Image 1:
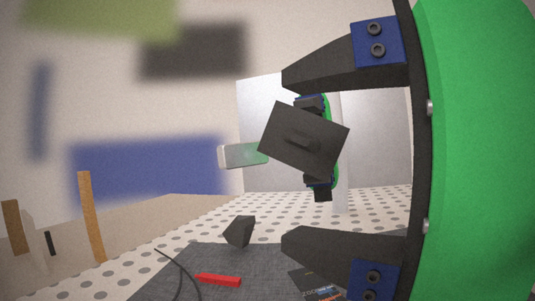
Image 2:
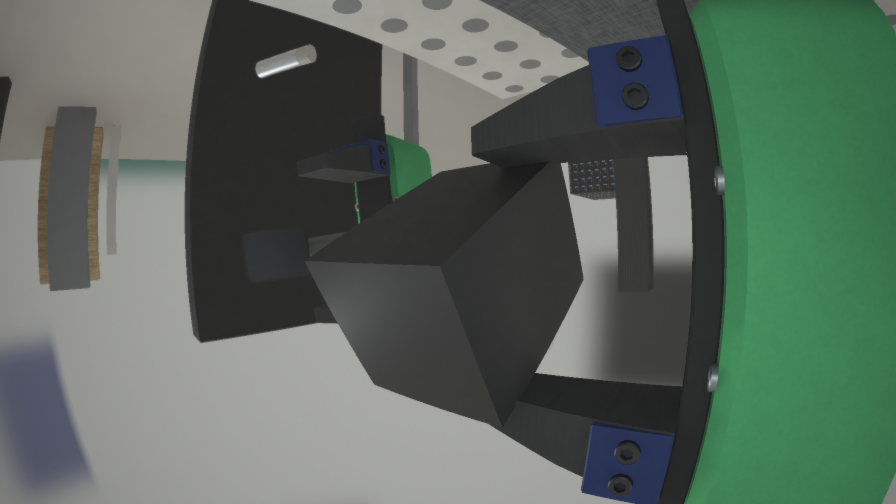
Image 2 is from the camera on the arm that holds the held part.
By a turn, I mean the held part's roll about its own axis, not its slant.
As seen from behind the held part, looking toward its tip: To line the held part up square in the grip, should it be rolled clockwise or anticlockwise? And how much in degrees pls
clockwise, 30 deg
